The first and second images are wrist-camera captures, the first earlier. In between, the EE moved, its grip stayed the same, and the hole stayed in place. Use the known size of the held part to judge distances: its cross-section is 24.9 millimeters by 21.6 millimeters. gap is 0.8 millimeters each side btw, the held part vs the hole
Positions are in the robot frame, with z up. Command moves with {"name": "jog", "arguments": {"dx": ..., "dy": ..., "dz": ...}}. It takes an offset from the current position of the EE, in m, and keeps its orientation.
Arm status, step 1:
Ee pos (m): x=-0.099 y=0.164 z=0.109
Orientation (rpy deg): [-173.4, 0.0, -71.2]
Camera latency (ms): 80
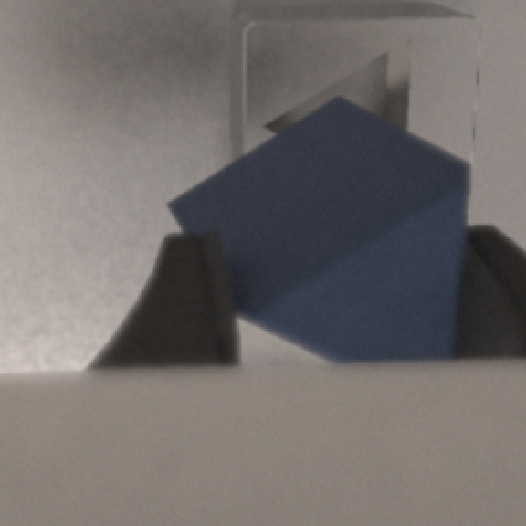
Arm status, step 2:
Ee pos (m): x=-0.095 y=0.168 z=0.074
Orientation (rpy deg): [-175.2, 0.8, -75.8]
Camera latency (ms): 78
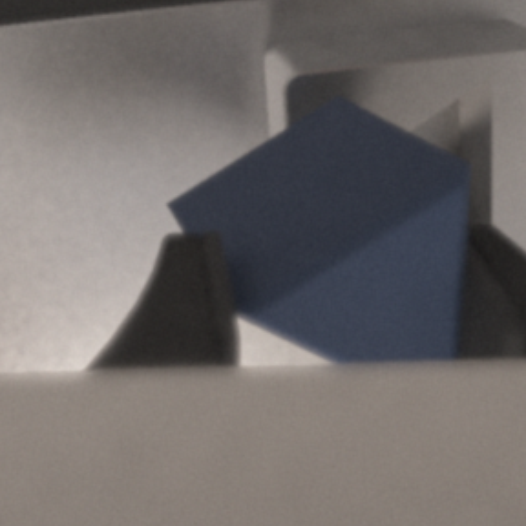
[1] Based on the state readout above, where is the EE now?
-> x=-0.095 y=0.168 z=0.074
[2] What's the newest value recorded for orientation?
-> [-175.2, 0.8, -75.8]
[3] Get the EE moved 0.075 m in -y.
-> {"name": "jog", "arguments": {"dx": 0.000, "dy": -0.075, "dz": 0.000}}
